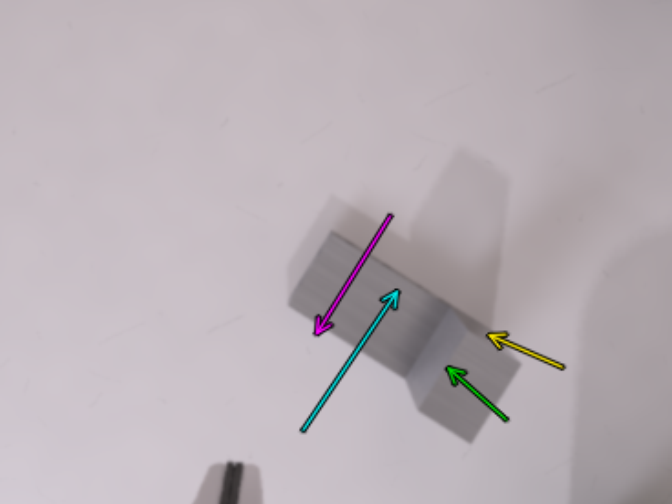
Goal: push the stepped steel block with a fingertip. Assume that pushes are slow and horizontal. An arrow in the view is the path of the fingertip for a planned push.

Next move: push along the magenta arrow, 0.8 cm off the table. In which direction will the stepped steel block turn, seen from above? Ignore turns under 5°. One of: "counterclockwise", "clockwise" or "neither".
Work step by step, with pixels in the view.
The push goes from [390, 215] to [316, 333].
In the view, it goes mostly down.
The center of mass is at [422, 342]. Projected to the push's height, it's at [419, 337].
The push's line passes left of the center of mass.
Pushing down, left of the center of mass, turns it counterclockwise.
Answer: counterclockwise
